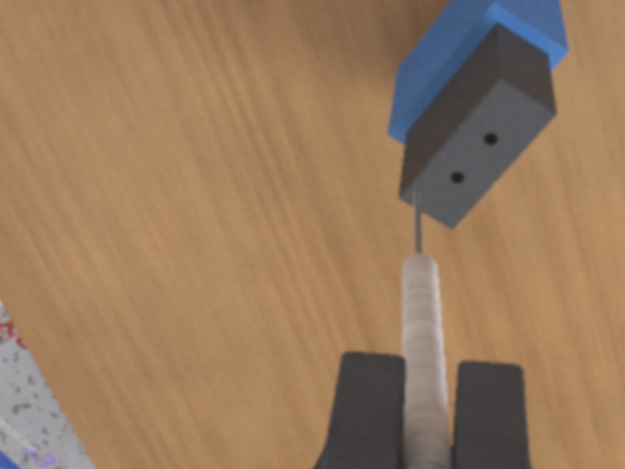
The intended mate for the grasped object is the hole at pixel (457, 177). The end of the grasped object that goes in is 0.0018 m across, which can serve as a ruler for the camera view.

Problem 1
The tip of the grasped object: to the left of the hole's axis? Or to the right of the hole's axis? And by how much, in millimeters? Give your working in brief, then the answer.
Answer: Tip at [416, 189], hole at [457, 177]
Gap along the axis ≈ 6.6 mm
Pushed straight in, it lands at [418, 173]
Its miss has a component of 39.3 px to the left
Scale that way ≈ 4.16 px/mm
Offset = 39.3 / 4.16 = 9.4 mm
Answer: left, 9.4 mm
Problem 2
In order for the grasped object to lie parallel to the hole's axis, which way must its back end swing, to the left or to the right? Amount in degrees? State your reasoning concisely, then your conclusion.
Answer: Tip at [416, 189]
50 mm back along its center line: [420, 300]
If it were straight, that would be at [400, 353]
The difference has a component of 17.0 px to the right
At about 5.44 px/mm, that's 17.0 / 5.44 = 3.1 mm
Its back end leans asin(3.1 / 50) = 4° that way, so its tip points to the left
Answer: left, 4°
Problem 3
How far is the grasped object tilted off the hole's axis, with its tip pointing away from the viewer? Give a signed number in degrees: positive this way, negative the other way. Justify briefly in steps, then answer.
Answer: Tip at [416, 189]
50 mm back along its center line: [420, 300]
If it were straight, that would be at [400, 353]
The difference has a component of 48.7 px toward the viewer
At about 4.1 px/mm, that's 48.7 / 4.1 = 11.9 mm
Its back end leans asin(11.9 / 50) = 14° that way, so its tip points away from the viewer
Answer: 14
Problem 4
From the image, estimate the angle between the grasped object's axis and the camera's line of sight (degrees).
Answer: 23°
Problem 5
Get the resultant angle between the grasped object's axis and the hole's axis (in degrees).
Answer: 14°
